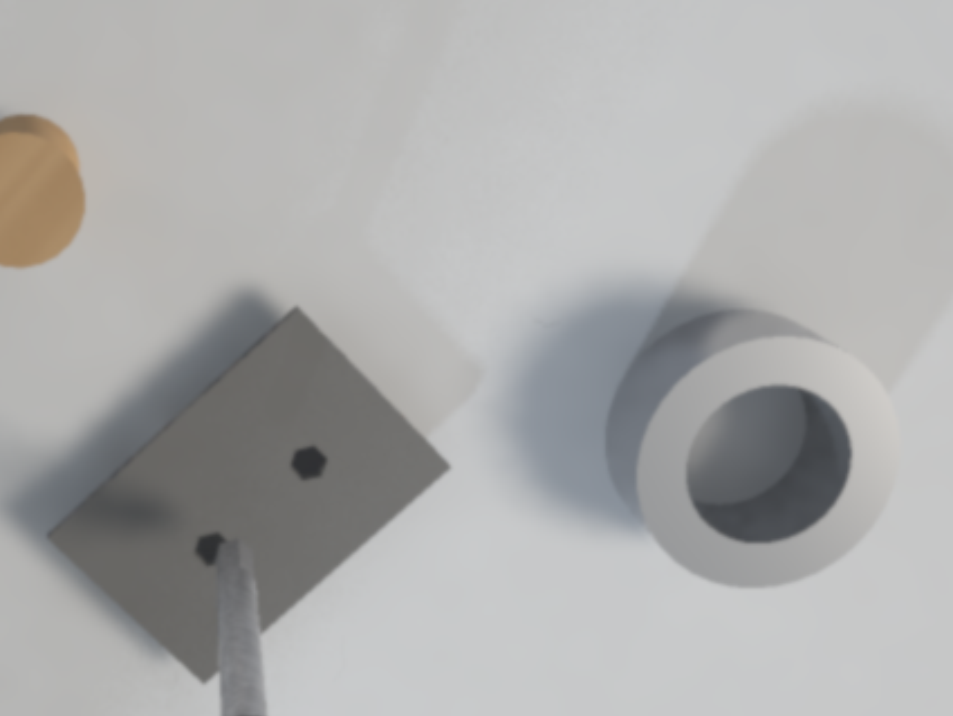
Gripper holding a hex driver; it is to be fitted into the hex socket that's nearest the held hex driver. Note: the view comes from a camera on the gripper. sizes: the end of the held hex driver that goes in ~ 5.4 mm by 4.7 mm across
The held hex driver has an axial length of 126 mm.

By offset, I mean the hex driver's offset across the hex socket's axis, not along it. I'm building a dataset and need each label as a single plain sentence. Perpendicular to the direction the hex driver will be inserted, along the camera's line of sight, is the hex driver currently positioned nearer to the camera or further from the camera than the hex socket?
It is positioned nearer to the camera.
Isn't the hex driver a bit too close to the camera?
Yes
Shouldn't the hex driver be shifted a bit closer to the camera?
No
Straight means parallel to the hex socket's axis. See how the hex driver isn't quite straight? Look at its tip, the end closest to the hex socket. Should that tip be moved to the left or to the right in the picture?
Left
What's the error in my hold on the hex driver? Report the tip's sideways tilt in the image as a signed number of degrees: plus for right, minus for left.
3°
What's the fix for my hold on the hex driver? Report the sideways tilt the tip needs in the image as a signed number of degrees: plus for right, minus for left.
-3°
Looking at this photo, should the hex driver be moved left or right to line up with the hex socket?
It should be moved left.
